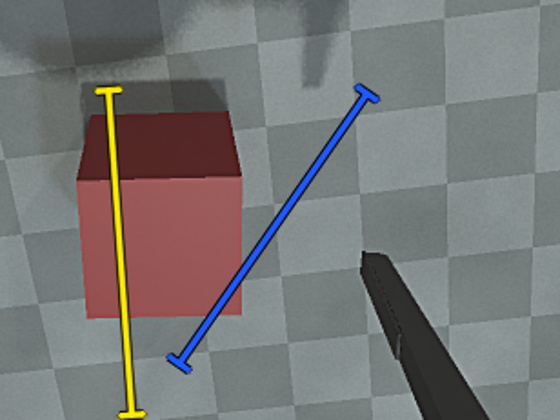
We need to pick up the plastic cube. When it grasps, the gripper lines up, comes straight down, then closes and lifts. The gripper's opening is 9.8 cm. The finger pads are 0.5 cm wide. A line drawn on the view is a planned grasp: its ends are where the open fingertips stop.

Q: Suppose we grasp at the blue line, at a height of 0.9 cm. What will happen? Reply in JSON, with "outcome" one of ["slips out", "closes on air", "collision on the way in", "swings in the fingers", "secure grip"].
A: {"outcome": "closes on air"}
